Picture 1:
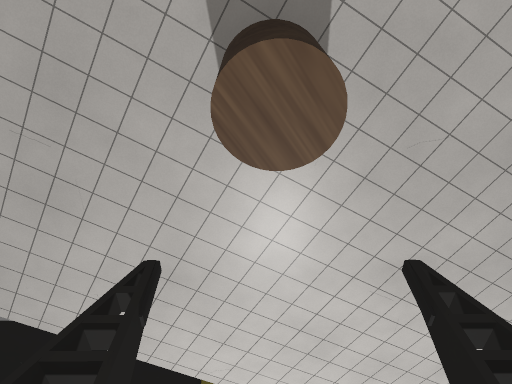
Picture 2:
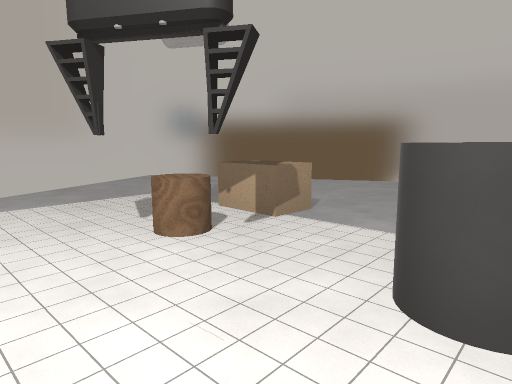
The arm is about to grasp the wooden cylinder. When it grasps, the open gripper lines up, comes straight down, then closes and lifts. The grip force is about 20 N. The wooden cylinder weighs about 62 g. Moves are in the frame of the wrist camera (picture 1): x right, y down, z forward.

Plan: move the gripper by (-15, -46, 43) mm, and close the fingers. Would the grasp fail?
Yes

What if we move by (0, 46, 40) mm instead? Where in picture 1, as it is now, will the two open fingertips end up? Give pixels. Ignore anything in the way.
(183, 345) and (368, 344)

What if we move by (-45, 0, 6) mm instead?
(46, 262) and (277, 261)

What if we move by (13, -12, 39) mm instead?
(210, 223) and (396, 223)
